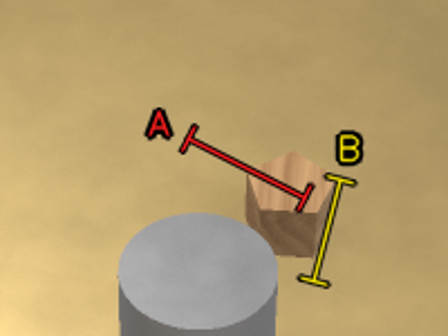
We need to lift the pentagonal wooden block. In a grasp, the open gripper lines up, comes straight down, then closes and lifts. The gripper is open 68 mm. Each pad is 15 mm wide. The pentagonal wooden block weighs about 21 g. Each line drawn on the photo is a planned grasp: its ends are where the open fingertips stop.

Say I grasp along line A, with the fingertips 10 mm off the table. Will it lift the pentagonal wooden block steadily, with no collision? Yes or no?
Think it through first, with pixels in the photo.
Open fingertips: (188, 138) and (304, 197)
Way in: a finger hits the pentagonal wooden block at (297, 177).
Answer: No
